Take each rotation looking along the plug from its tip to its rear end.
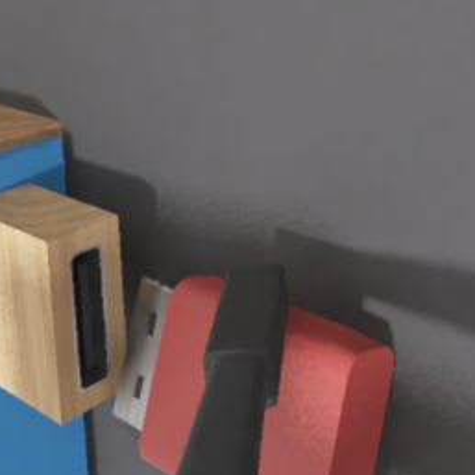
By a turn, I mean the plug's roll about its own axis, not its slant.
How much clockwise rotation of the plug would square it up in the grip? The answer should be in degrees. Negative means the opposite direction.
24
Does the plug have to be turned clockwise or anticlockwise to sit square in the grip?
clockwise
